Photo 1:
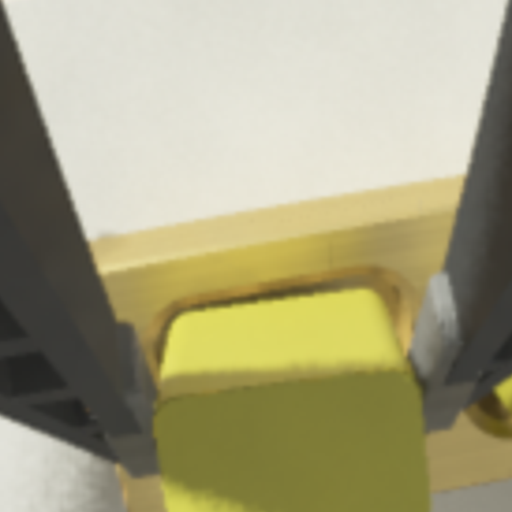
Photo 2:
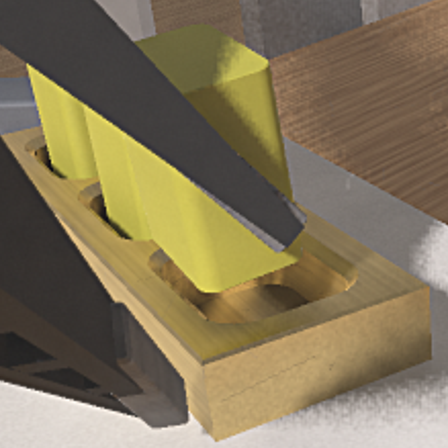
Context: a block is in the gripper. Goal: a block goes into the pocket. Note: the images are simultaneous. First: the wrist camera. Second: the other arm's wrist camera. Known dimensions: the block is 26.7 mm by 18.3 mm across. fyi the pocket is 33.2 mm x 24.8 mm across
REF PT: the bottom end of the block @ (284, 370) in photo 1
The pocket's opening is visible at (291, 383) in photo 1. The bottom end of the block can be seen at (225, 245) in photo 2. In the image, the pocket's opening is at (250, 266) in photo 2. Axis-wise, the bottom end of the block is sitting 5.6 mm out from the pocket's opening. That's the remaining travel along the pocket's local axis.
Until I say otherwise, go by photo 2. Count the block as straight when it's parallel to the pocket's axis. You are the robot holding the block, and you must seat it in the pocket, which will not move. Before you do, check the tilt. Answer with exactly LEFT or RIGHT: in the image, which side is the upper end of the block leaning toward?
LEFT
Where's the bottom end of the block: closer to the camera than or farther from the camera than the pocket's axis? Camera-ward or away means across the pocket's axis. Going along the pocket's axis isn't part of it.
Closer
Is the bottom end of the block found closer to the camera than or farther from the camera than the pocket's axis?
Closer
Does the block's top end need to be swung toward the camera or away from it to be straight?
The top end needs to be swung away from the camera.
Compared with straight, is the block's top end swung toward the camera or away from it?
The top end is swung toward the camera.
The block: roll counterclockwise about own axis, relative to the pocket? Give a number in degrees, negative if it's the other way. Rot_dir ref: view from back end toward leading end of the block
-2
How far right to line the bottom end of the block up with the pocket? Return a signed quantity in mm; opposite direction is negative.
3.6
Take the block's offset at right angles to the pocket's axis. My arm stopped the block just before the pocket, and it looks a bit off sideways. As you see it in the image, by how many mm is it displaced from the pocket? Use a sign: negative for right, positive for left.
+3.6 mm
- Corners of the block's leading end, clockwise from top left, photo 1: (166, 315), (384, 286), (399, 424), (189, 452)
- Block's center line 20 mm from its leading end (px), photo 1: (290, 427)
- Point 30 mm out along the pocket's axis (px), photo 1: (320, 489)
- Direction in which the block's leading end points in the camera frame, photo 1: [-0.03, -0.38, 0.92]
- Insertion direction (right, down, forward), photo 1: [-0.10, -0.45, 0.89]
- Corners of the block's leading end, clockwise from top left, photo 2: (147, 233), (242, 199), (310, 258), (206, 298)
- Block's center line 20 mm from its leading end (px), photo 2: (199, 132)
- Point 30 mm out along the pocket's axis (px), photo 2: (224, 92)
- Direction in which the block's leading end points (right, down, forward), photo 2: [0.11, 0.77, 0.62]
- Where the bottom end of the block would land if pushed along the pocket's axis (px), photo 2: (230, 275)
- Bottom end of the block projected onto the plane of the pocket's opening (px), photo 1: (280, 354)
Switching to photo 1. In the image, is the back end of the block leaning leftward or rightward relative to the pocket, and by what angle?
Leftward, 3°
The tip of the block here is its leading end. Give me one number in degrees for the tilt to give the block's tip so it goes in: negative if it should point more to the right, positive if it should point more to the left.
+3°
